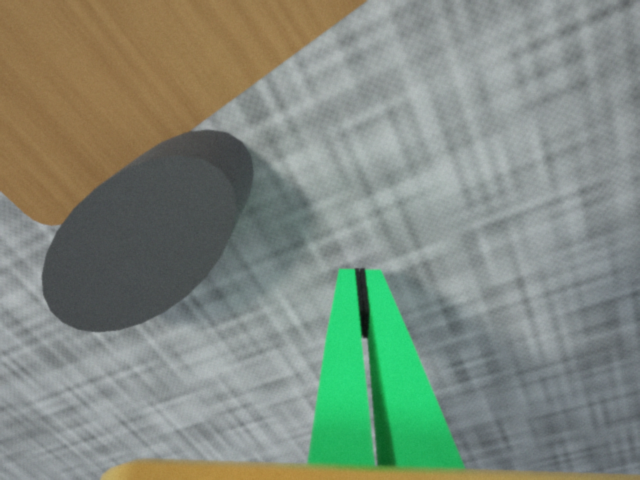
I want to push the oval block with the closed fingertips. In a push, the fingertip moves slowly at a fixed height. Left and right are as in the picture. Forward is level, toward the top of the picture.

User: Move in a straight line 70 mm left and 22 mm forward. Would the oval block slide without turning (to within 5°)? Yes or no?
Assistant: No
